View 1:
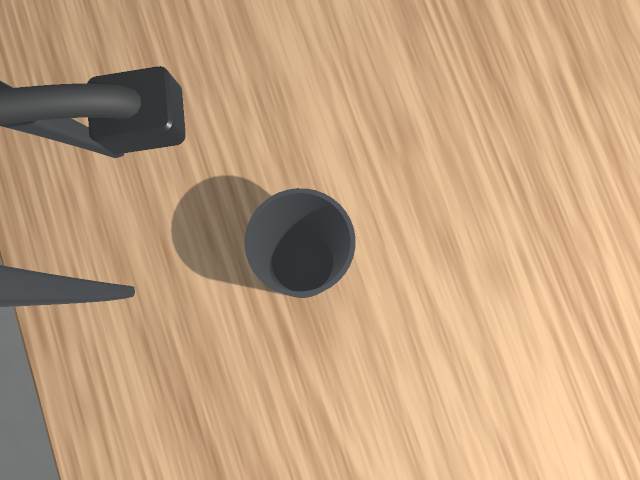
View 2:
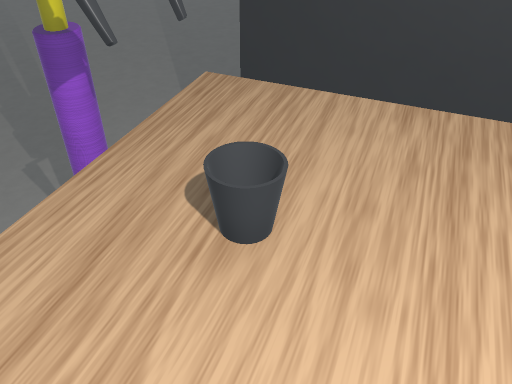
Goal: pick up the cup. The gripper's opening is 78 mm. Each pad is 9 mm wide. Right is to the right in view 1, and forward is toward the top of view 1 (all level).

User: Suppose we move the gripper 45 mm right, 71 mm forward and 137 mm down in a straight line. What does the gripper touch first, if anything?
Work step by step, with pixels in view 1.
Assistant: Path of the gripper's tip: (124, 221) to (227, 171)
Height above the table: 170 mm to 33 mm
Nothing is in the way.
Answer: Nothing
